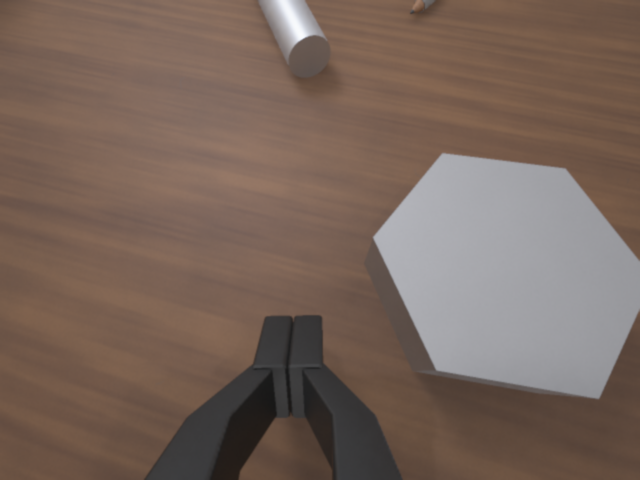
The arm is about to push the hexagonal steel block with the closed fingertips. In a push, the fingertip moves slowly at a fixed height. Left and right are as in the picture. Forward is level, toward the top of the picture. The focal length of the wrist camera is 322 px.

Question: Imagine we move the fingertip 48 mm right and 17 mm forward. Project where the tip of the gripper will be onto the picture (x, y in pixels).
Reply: (431, 289)

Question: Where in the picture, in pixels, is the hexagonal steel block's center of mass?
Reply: (488, 269)

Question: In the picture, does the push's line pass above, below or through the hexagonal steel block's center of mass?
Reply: Through it

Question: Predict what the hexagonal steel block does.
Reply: It slides along with almost no turn.

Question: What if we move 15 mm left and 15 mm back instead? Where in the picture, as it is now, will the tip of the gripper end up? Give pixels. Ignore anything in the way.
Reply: (245, 387)

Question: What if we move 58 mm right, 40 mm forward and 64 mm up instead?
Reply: (563, 100)
